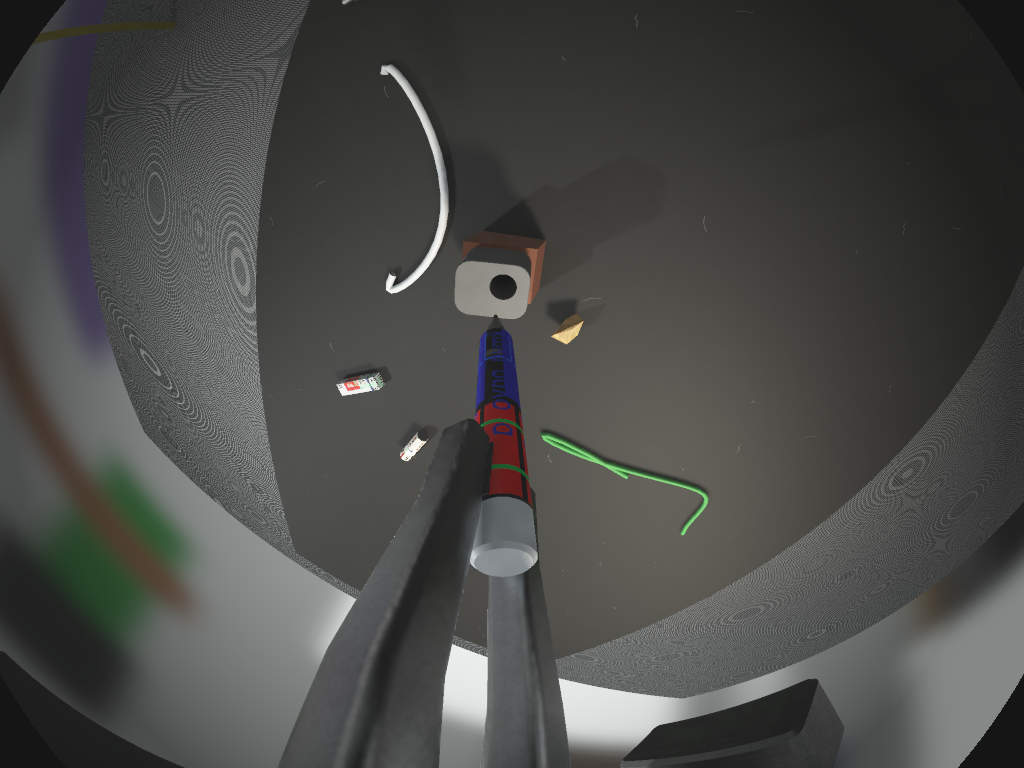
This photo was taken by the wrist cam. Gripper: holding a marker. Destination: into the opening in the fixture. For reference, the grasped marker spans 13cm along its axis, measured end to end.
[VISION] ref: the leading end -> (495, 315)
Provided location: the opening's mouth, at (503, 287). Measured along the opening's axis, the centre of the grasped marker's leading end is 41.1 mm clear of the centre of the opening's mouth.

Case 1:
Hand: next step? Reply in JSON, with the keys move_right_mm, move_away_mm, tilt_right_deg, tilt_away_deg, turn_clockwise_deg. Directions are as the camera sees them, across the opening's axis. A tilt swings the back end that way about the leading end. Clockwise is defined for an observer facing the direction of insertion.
{"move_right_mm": 0.0, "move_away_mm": -0.5, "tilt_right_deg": -6, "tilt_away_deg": 4, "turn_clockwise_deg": 0}
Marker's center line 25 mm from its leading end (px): (496, 336)
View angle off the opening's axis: 19.8°
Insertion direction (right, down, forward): [0.07, -0.56, 0.82]
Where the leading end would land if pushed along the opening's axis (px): (502, 287)
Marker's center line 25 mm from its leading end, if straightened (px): (489, 338)
